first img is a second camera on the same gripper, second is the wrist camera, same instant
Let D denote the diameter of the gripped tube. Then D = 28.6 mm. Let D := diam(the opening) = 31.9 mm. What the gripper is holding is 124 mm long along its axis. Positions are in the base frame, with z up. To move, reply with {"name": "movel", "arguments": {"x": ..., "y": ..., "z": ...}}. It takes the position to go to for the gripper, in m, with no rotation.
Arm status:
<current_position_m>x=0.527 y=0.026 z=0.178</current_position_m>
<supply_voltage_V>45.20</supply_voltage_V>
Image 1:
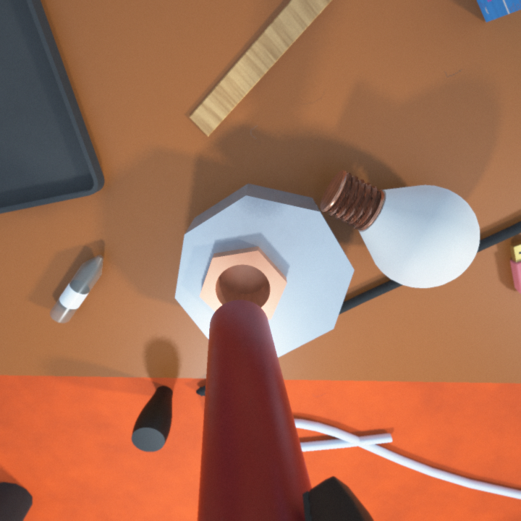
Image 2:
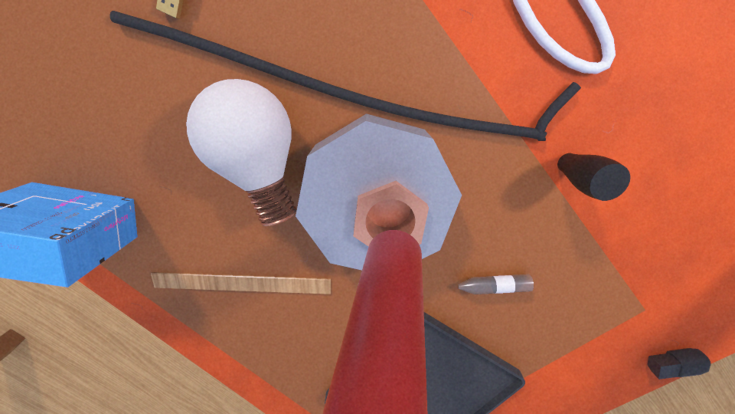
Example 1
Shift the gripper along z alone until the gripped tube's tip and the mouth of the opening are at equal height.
{"name": "movel", "arguments": {"x": 0.527, "y": 0.026, "z": 0.139}}
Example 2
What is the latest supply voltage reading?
45.20 V
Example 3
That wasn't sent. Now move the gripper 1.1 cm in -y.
{"name": "movel", "arguments": {"x": 0.527, "y": 0.015, "z": 0.178}}
